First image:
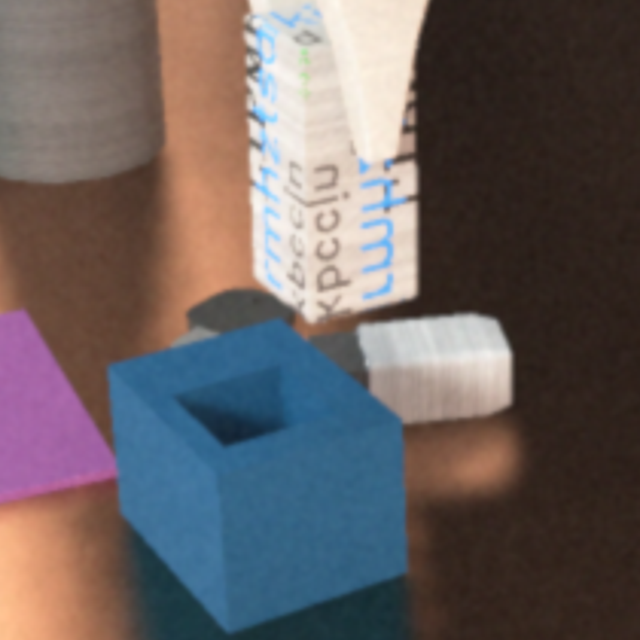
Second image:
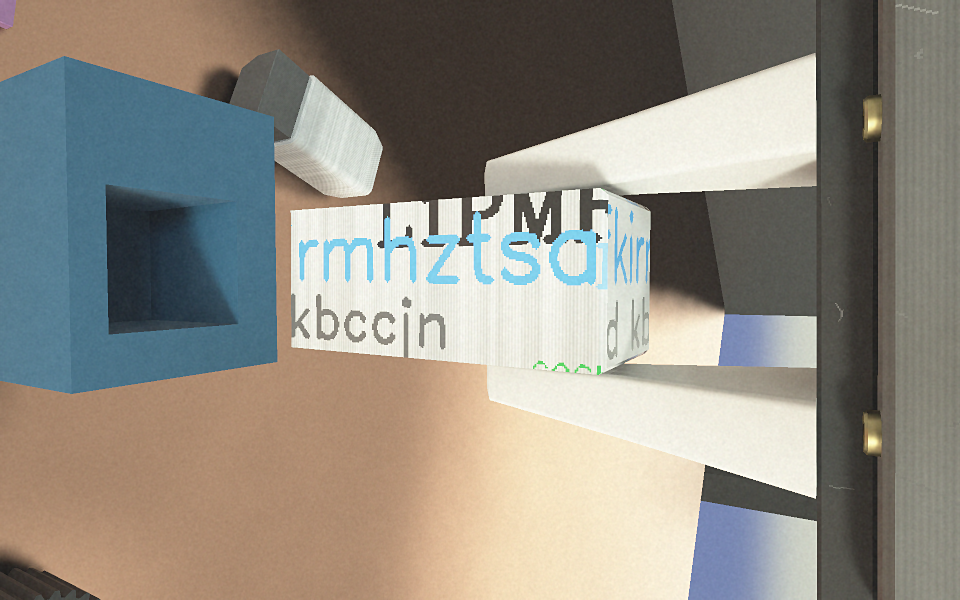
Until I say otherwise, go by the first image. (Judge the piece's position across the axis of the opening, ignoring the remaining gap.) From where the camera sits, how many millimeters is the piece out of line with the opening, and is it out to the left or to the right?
19 mm, to the right
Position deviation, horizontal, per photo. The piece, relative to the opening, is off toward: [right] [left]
Right
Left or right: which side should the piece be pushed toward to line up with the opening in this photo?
left
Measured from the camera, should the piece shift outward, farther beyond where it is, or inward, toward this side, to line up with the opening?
Inward
